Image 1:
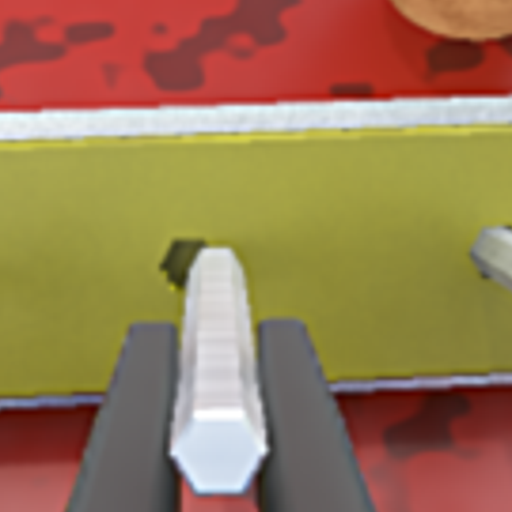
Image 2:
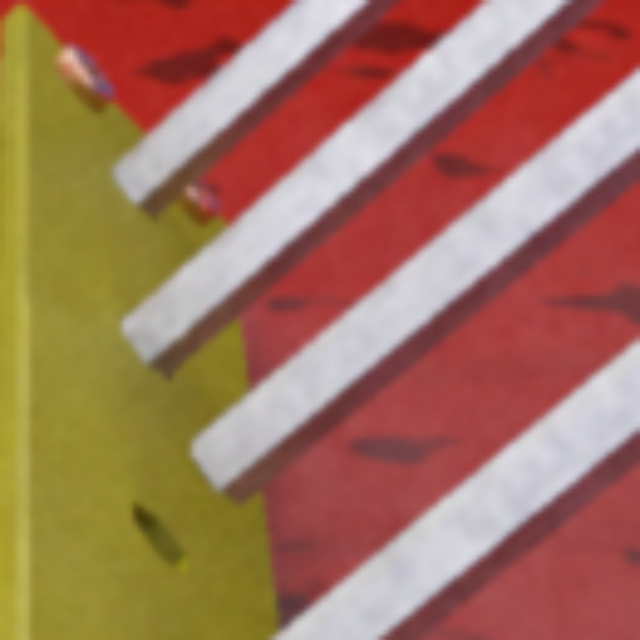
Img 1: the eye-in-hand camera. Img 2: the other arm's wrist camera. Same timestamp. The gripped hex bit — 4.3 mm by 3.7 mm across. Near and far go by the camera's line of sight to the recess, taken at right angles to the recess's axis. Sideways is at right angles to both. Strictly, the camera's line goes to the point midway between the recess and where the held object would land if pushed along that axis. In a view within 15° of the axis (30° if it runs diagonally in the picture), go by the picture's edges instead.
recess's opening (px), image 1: (189, 265)
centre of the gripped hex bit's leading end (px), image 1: (216, 270)
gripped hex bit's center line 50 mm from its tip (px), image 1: (218, 399)
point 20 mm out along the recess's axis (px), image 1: (201, 302)
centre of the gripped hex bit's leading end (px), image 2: (214, 475)
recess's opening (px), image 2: (160, 538)
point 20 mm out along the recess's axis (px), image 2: (448, 296)
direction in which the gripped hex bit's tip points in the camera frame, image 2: [-0.74, 0.53, 0.41]
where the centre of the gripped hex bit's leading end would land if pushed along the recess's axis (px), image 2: (159, 522)
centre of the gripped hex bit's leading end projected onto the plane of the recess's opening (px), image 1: (213, 264)
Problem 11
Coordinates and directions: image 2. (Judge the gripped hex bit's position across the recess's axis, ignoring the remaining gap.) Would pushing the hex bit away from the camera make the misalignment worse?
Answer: Yes
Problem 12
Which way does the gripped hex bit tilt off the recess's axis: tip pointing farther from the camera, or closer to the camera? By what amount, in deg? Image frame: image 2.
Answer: farther, 3°
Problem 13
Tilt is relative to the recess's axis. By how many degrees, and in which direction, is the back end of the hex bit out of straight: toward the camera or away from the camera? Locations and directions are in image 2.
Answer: 3°, toward the camera
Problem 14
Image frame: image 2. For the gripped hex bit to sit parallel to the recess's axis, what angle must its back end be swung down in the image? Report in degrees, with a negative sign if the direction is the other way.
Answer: -1
